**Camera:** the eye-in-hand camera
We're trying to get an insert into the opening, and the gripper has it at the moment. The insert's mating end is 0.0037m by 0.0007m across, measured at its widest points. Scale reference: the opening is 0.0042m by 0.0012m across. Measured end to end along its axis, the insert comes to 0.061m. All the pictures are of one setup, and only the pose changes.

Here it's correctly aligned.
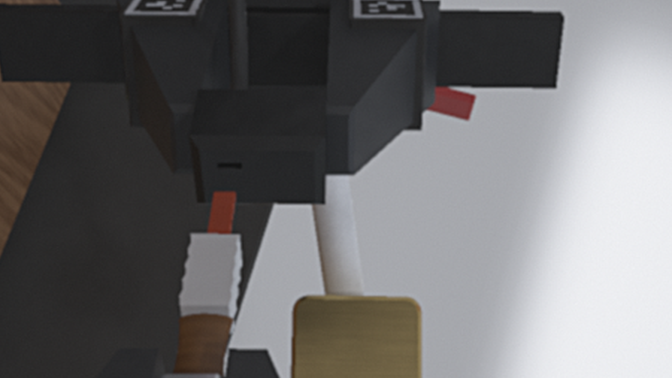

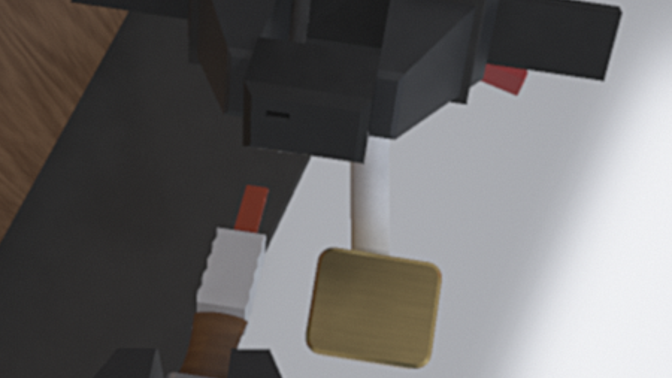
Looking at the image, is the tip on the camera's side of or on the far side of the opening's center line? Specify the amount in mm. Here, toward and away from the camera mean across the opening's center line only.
0 mm

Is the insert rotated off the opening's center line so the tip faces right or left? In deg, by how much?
0.0°

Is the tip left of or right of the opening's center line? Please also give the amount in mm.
0 mm

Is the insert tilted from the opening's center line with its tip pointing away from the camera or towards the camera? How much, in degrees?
0.0°

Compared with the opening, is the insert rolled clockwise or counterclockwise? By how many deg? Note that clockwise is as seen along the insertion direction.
0.0°

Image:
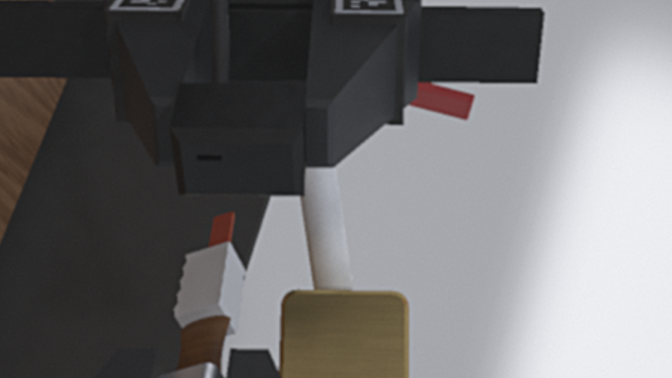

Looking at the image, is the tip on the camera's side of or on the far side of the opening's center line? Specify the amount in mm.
far side, 3 mm

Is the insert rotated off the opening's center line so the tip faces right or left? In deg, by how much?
right, 0.9°

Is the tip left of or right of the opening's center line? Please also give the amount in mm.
right, 4 mm

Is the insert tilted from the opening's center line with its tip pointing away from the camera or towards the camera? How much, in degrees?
away, 7.4°

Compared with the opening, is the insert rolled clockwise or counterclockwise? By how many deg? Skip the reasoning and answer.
counterclockwise, 20.9°

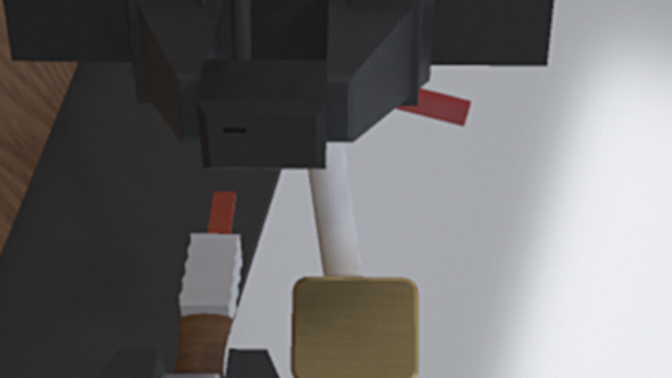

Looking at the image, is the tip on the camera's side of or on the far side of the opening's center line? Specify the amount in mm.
0 mm

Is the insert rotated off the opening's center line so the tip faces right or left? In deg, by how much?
right, 0.2°

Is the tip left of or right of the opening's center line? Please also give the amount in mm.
0 mm

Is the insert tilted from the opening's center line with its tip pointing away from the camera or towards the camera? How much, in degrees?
towards, 0.5°

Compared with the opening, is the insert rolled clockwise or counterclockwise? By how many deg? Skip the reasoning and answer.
0.0°

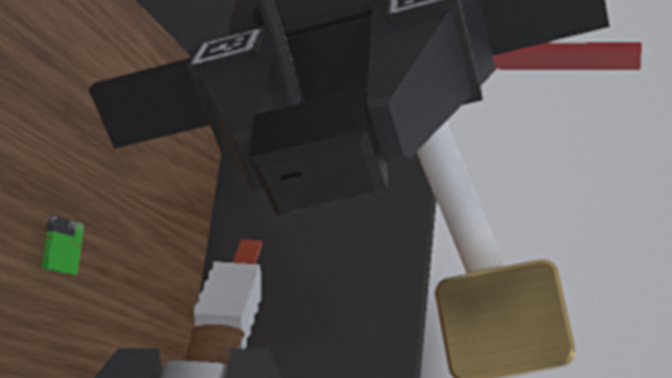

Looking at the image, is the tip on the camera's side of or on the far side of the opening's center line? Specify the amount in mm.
camera's side, 2 mm

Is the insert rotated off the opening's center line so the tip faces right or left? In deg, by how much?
right, 6.6°

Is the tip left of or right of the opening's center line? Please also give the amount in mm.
left, 6 mm

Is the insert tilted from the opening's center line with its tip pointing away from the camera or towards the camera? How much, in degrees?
away, 14.8°

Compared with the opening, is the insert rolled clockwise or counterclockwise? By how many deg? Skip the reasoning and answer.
clockwise, 17.4°

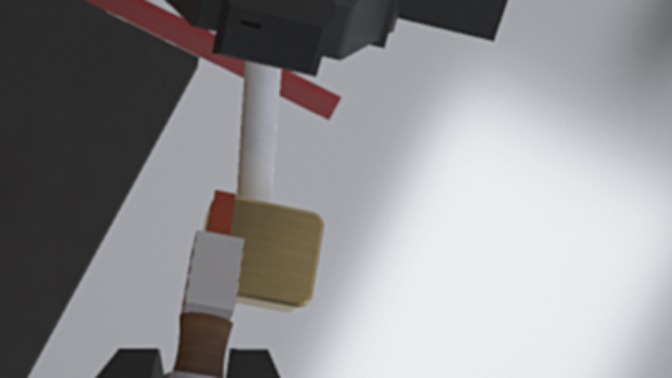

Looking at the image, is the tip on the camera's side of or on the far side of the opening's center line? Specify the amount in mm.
0 mm

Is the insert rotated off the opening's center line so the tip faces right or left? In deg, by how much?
0.0°

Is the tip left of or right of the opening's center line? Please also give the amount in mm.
0 mm

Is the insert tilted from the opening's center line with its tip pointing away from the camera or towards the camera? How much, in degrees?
0.0°

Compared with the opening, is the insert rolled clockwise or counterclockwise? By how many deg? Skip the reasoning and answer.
0.0°

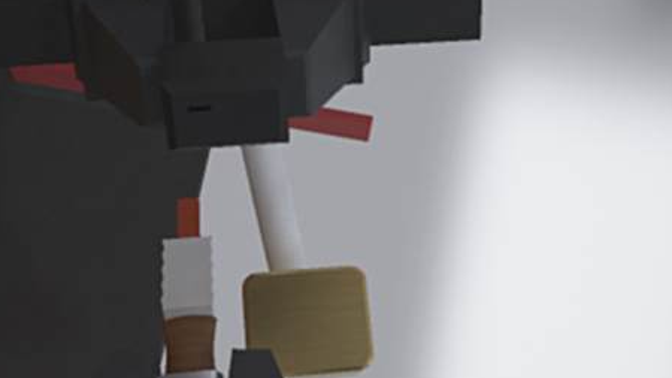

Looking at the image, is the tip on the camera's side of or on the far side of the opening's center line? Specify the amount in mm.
far side, 3 mm

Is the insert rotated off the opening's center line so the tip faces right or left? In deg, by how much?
0.0°

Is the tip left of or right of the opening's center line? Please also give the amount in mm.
left, 2 mm

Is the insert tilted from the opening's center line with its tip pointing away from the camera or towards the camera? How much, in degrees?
0.0°

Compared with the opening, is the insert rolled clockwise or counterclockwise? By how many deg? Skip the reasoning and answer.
0.0°

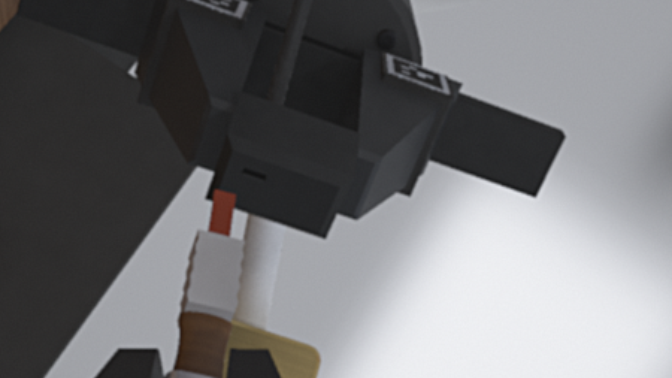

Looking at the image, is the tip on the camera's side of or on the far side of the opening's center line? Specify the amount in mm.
0 mm

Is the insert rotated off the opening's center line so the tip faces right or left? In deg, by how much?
left, 6.0°

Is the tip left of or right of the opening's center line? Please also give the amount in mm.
left, 4 mm

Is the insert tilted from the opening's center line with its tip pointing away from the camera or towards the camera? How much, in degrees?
towards, 2.2°

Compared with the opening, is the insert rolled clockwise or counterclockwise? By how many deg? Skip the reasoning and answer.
clockwise, 0.1°
